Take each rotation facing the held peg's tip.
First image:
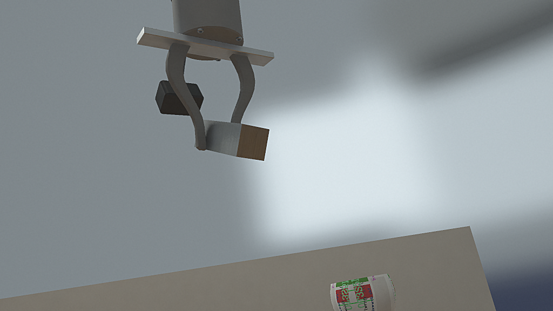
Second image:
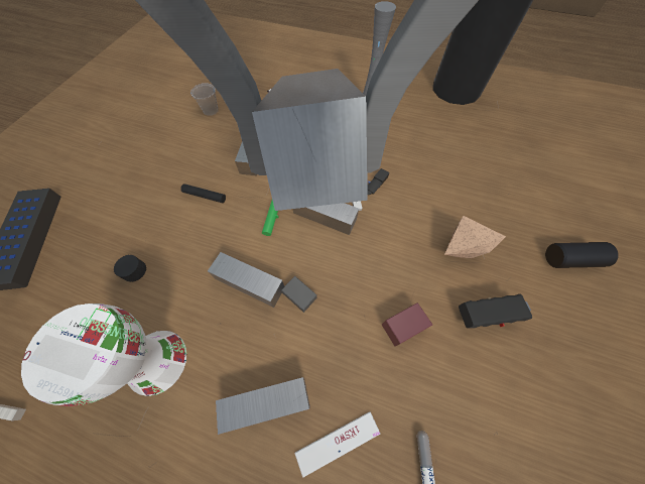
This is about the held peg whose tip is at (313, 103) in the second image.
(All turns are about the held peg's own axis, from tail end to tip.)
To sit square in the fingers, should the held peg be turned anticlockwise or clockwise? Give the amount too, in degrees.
6° anticlockwise
